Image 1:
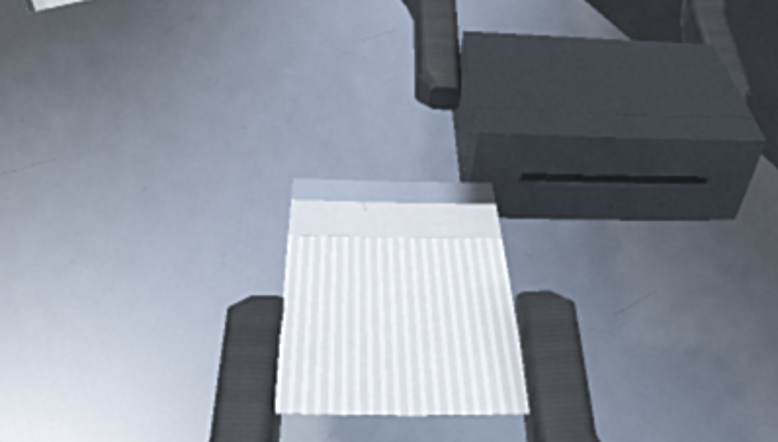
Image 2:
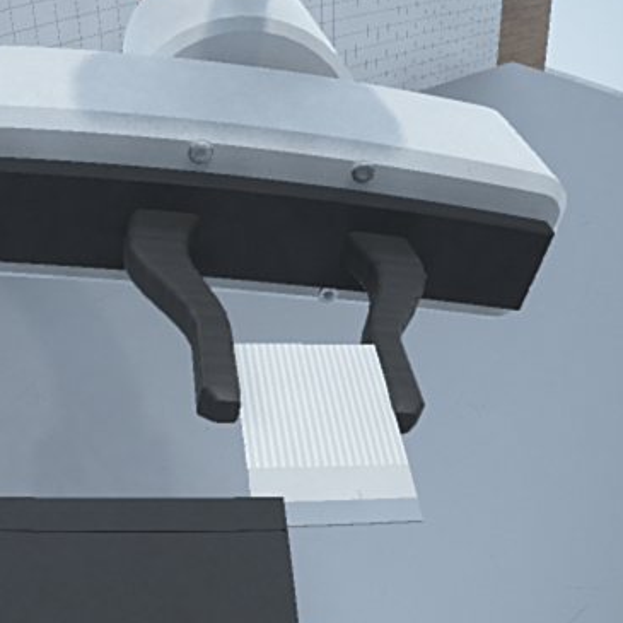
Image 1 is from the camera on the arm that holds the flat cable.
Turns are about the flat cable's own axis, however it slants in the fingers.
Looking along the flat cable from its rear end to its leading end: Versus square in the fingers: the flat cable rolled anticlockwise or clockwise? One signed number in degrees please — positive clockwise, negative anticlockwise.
+4.4
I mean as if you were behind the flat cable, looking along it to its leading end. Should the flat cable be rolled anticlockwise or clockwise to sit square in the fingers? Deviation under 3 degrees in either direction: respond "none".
anticlockwise
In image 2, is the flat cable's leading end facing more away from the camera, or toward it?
toward
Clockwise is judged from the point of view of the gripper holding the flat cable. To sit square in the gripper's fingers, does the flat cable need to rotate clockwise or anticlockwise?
anticlockwise
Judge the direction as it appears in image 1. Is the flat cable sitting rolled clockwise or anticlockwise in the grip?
clockwise
